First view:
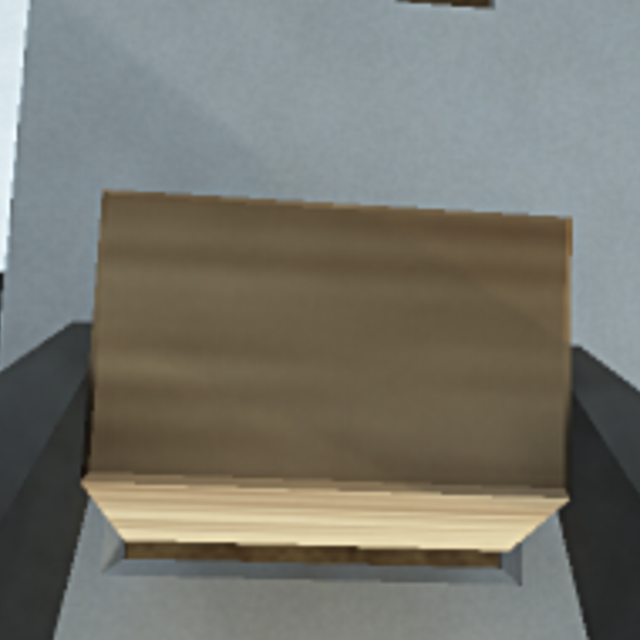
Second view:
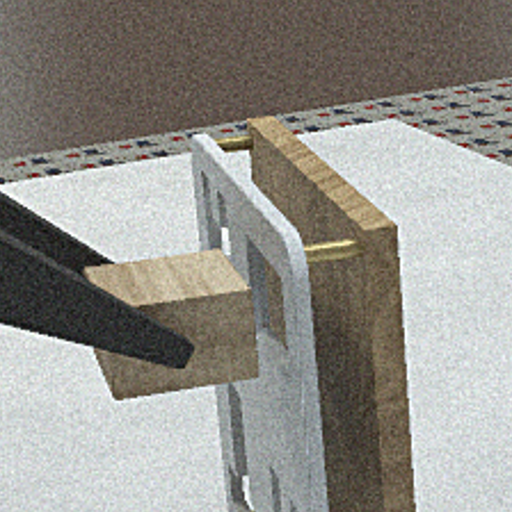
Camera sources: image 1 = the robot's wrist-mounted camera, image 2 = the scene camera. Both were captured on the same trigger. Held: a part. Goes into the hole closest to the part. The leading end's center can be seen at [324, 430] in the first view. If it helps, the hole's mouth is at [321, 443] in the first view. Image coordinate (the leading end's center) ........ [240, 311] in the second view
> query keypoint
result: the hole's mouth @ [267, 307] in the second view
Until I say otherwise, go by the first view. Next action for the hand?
It's lined up and straight, so push it straight in.
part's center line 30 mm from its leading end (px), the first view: [333, 365]
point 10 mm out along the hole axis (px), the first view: [323, 425]
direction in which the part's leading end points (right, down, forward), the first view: [-0.16, 0.23, 0.96]
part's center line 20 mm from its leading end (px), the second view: [166, 322]
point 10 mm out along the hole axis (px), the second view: [230, 312]
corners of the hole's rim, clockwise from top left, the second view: [246, 241], [280, 282], [288, 376], [255, 329]
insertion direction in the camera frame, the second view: [0.96, -0.15, 0.25]
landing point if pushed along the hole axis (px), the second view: [267, 307]
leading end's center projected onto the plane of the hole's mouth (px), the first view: [322, 442]

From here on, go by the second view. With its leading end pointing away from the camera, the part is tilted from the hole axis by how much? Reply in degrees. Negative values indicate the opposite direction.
0
